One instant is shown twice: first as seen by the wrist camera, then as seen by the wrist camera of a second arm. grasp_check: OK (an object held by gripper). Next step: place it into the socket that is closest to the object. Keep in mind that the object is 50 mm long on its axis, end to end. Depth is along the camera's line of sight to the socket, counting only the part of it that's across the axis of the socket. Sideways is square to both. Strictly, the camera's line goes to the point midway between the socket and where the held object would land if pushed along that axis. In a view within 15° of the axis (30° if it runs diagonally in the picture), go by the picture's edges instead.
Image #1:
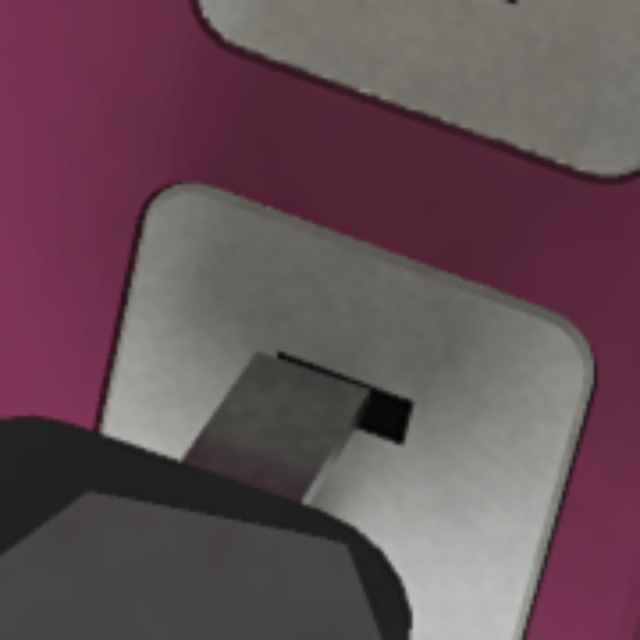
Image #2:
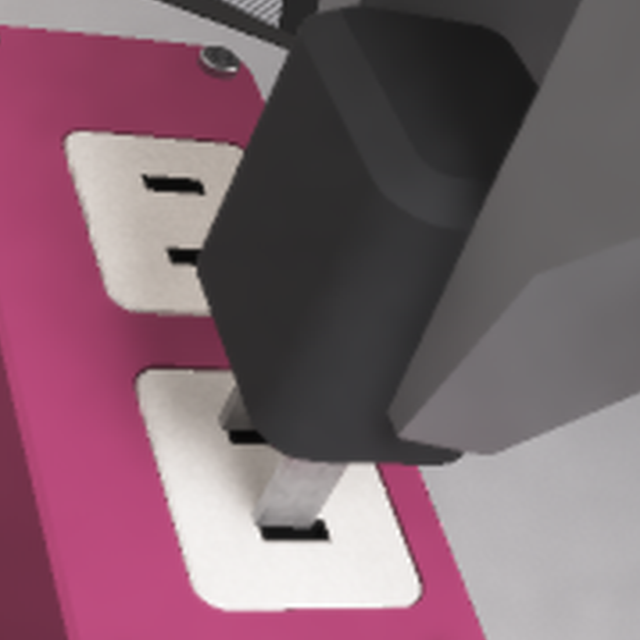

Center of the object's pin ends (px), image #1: (291, 477)
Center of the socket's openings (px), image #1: (316, 496)
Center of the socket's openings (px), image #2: (277, 481)
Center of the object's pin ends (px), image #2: (262, 474)
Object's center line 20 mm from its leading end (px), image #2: (336, 339)
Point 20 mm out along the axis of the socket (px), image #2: (348, 347)
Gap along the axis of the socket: 0 mm
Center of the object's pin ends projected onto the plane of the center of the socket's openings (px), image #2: (261, 475)
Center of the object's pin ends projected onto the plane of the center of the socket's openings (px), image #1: (292, 474)
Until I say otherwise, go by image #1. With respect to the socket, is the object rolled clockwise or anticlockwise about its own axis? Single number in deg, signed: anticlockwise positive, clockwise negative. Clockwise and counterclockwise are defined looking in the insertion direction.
1
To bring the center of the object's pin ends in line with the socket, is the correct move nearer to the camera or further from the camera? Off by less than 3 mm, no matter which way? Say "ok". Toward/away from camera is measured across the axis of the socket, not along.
ok
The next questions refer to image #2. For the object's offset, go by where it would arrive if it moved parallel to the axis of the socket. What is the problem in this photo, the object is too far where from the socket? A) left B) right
A
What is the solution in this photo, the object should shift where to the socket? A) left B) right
B
